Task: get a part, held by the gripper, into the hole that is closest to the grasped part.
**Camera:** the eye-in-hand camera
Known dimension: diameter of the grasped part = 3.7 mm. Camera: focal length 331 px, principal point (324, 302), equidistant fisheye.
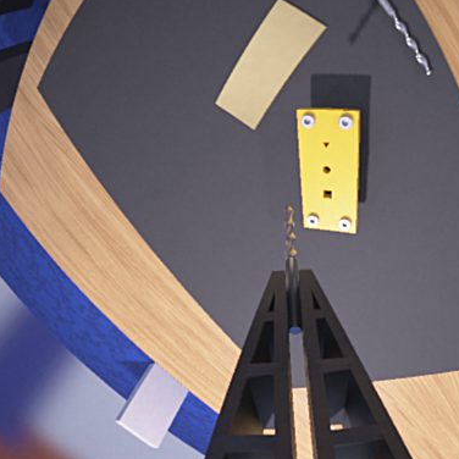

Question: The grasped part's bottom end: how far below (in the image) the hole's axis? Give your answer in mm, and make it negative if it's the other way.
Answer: -0.4
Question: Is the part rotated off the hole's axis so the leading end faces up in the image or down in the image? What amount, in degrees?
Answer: up, 0.4 degrees
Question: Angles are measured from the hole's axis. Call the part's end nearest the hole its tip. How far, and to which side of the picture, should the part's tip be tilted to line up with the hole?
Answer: 21.2° to the right
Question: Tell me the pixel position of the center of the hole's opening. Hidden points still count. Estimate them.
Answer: (326, 170)
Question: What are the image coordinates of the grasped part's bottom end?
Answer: (288, 208)
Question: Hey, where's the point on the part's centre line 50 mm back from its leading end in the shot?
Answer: (293, 296)
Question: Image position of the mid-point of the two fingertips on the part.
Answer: (292, 290)
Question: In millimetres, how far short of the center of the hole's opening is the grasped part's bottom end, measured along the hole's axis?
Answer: 44.8 mm
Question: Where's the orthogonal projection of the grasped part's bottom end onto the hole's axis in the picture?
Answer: (297, 210)
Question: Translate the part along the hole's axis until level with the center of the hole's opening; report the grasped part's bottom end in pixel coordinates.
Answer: (319, 168)
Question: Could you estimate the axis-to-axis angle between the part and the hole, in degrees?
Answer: 21.2 degrees
